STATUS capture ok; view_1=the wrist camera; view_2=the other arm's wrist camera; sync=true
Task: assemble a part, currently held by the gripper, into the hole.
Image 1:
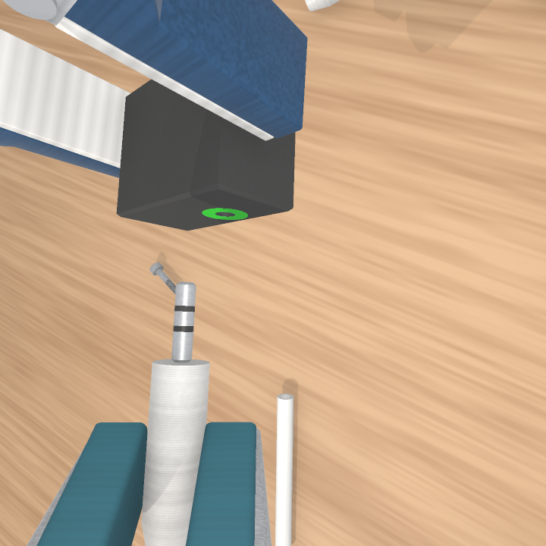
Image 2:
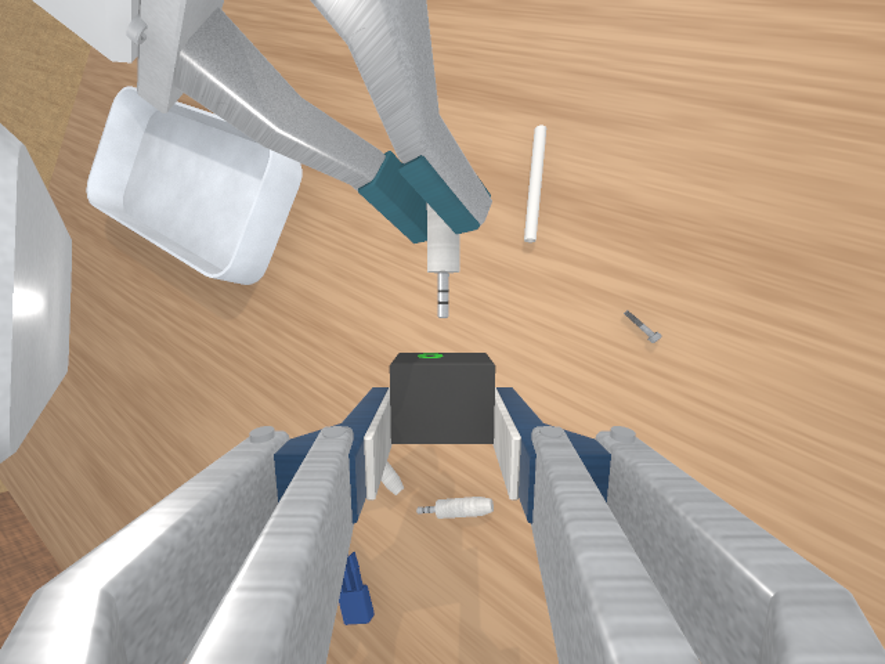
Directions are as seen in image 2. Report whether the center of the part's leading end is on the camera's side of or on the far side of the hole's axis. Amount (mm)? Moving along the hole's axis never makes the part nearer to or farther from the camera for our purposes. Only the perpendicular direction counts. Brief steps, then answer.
Image 2: tip at (443, 318), hole at (430, 355)
Image 1: tip at (186, 282), hole at (225, 214)
Let g be the gap along the axis, d the offset away from image 2's camera, and s the offset to the right in image 2
s ≈ 4.1 mm
In image 2 it looks 11.6 mm out along the axis: 0.98 g + 0.2 d = 11.6
In image 1 it looks -6.3 mm across the axis (right is positive): 0.78 d - 0.62 s = -6.3
Solving: g = 12.8 mm, d = -4.8 mm
Answer: camera's side, 4.8 mm
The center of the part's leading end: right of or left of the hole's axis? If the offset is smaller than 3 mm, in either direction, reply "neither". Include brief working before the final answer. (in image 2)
Tip at (443, 318), hole at (430, 355)
Gap along the axis ≈ 12.8 mm
Pushed straight in, it lands at (443, 358)
Its miss has a component of 12.9 px right
Scale that way ≈ 3.11 px/mm
Offset = 12.9 / 3.11 = 4.1 mm
Answer: right
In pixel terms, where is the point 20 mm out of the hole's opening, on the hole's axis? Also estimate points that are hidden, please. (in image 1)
(219, 324)
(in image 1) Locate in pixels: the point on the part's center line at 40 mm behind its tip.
(171, 519)
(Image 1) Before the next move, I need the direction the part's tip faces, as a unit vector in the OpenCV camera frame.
[0.04, -0.99, 0.11]
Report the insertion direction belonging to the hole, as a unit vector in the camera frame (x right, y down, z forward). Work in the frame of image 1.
[0.03, -0.99, 0.11]
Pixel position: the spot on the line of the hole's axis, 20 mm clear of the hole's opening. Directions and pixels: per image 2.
(429, 294)
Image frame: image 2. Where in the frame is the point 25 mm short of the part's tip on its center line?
(443, 234)
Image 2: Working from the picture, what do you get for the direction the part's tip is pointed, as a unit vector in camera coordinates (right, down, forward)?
[0.00, 0.99, 0.12]
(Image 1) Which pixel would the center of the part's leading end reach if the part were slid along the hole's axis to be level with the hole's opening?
(190, 212)
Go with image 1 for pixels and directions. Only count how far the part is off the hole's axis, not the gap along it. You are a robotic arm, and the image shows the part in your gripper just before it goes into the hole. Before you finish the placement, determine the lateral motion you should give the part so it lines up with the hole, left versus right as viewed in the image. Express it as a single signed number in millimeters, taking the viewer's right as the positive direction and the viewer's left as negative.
+6.3 mm
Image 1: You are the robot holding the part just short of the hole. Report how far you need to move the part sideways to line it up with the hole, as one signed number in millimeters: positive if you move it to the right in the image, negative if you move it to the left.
+6.3 mm
